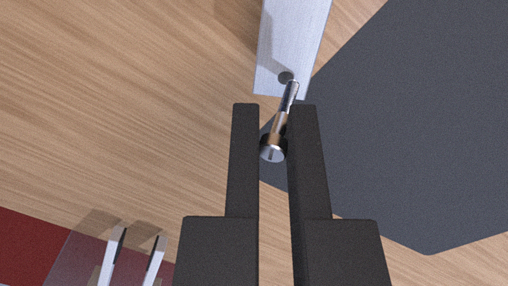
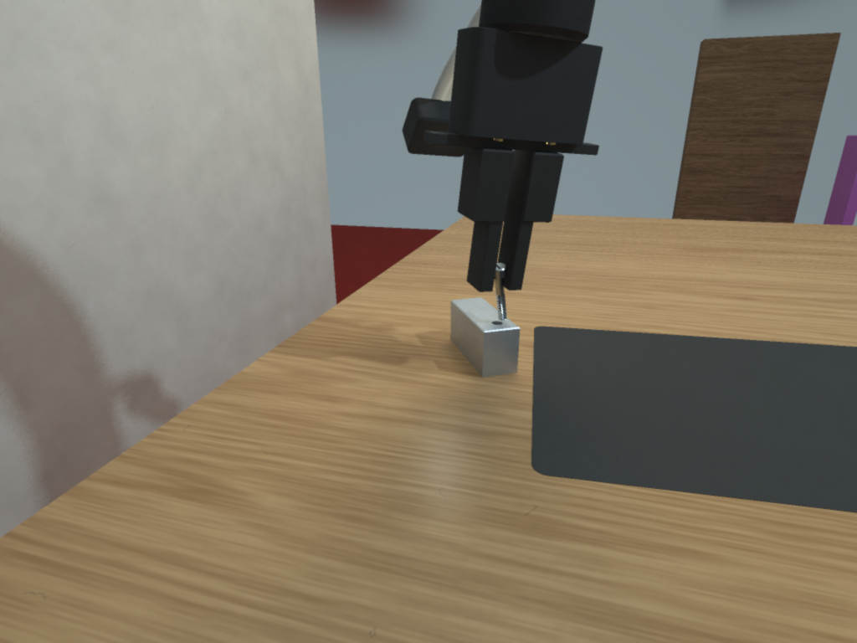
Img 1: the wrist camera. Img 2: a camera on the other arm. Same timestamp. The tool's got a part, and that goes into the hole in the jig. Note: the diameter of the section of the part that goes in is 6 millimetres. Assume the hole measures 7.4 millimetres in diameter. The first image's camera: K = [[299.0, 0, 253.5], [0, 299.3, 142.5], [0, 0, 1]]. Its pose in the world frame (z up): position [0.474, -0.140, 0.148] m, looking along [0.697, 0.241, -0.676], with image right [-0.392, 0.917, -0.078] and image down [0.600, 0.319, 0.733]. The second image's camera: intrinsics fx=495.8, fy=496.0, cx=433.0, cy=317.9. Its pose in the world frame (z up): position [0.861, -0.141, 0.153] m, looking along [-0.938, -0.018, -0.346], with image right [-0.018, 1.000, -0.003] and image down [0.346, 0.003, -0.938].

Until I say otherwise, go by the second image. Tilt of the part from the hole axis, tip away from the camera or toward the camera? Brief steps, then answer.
If it were straight, the part would be seen about 70° from end-on
It's seen about 58° from end-on
Its rear end leans 70 - 58 = 12° toward the camera, so its tip points away from the camera
Answer: Away
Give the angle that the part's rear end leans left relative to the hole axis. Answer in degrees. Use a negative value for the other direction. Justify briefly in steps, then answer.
Tip at (502, 318)
30 mm back along its center line: (498, 279)
If it were straight, that would be at (504, 275)
The difference has a component of 5.7 px left
At about 1.55 px/mm, that's 5.7 / 1.55 = 3.7 mm
Its rear end leans asin(3.7 / 30) = 7° that way, so its tip points right
Answer: 7
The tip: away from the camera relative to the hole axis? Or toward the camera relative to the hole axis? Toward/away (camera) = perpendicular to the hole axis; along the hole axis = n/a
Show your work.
The second image: tip at (502, 318), hole at (497, 323)
The first image: tip at (293, 84), hole at (285, 78)
Let g be the gap along the axis, d the offset away from the second image's camera, and s the offset to the right in the second image
s ≈ 3.5 mm
In the second image it looks 3.2 mm out along the axis: 0.94 g + 0.35 d = 3.2
In the first image it looks 2.7 mm out along the axis: 0.57 g - 0.68 d + 0.46 s = 2.7
Solving: g = 3.0 mm, d = 1.0 mm
Answer: Away
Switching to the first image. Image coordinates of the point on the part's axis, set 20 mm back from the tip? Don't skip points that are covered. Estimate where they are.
(282, 116)
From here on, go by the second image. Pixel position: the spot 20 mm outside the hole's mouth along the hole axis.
(498, 294)
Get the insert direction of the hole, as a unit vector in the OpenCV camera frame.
[0.00, 0.94, 0.35]
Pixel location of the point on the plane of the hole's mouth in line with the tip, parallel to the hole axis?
(502, 322)
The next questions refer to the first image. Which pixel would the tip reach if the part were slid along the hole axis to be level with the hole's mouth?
(293, 80)
